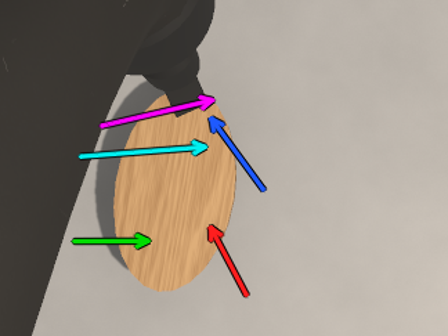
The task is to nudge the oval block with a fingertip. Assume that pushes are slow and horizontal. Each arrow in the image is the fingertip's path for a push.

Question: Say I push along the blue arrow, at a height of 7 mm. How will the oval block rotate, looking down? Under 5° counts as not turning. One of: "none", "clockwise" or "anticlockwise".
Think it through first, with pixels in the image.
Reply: The push goes from (263, 189) to (211, 118).
In the image, it goes mostly up.
The center of mass is at (176, 190).
The push's line passes right of the center of mass.
Pushing up, right of the center of mass, turns it counterclockwise.
Answer: anticlockwise
